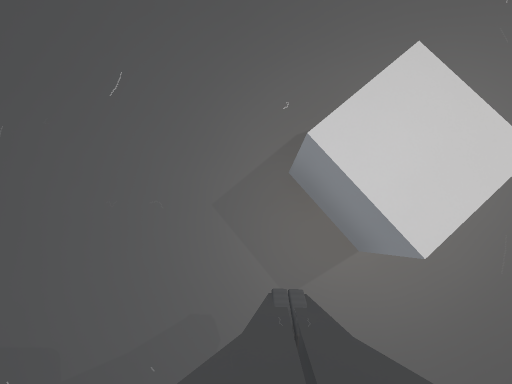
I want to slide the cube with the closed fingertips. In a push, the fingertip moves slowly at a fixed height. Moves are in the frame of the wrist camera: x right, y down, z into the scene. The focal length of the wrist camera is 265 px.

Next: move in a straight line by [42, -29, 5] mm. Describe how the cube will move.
It slides, and turns counterclockwise by about 15° (seen from above).

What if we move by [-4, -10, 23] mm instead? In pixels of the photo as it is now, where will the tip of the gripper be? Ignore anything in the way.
[269, 260]

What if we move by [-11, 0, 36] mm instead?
[253, 274]

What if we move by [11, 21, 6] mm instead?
[315, 360]

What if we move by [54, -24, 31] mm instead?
[401, 222]

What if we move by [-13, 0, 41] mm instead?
[248, 270]

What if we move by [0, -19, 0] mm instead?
[286, 251]

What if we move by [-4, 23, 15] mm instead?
[271, 352]
